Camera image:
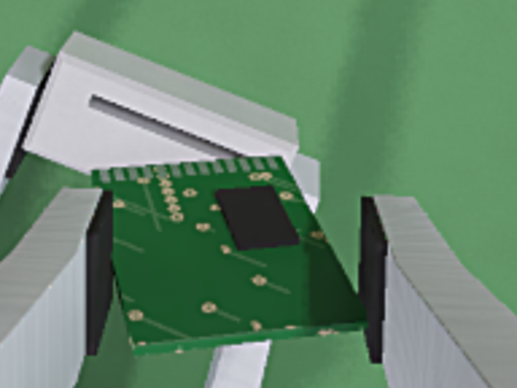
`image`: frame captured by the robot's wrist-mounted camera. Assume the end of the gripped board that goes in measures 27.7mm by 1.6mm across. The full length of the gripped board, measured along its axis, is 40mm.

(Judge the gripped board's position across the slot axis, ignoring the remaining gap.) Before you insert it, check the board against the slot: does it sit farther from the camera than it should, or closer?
Farther
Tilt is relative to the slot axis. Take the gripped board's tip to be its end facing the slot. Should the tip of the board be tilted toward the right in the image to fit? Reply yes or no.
yes
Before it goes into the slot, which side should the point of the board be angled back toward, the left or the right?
It should be angled back toward the right.
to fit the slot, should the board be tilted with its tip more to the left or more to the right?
right
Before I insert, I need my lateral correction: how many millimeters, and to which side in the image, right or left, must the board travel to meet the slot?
2.5 mm, left
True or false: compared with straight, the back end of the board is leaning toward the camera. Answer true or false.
false
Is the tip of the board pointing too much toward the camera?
Yes
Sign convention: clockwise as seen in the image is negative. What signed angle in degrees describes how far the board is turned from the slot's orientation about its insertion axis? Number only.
21
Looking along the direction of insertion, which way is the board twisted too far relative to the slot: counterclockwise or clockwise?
counterclockwise
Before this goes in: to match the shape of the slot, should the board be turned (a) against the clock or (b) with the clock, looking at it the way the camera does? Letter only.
b
